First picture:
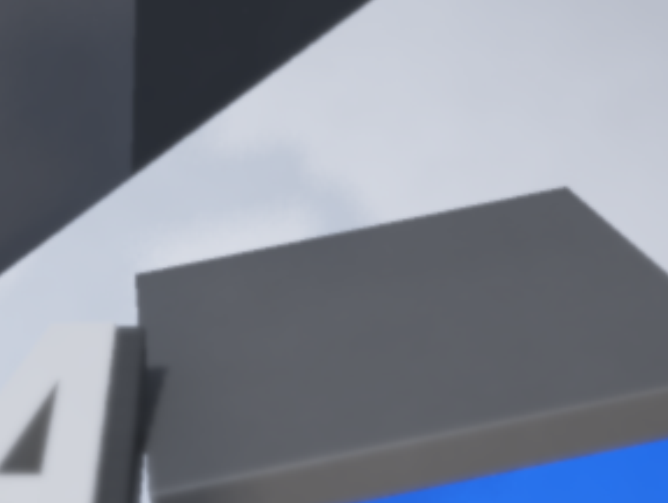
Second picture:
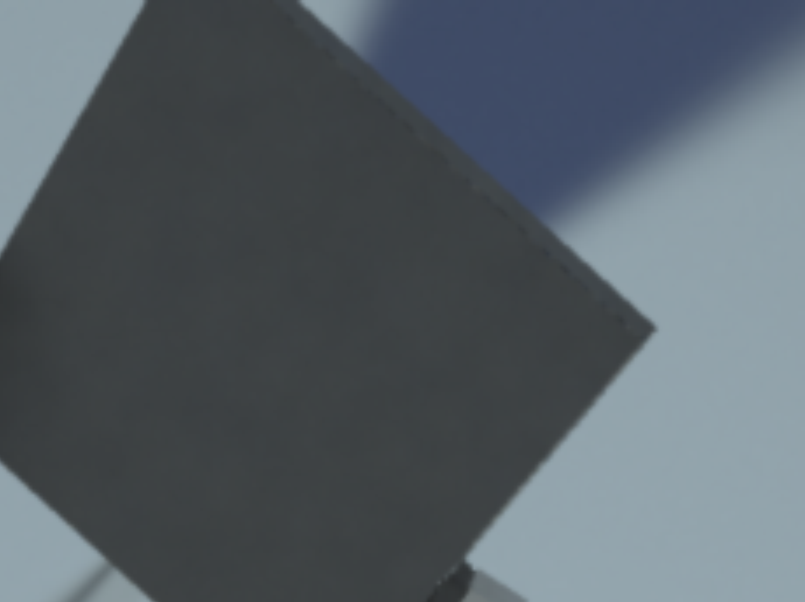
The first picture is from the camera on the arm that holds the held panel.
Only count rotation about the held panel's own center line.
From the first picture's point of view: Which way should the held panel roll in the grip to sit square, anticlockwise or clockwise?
Clockwise
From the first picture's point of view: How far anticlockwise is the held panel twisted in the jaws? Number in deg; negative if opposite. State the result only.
10
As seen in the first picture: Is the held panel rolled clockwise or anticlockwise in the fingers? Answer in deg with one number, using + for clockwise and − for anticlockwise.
-10
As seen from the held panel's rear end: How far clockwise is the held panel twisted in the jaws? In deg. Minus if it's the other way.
-10
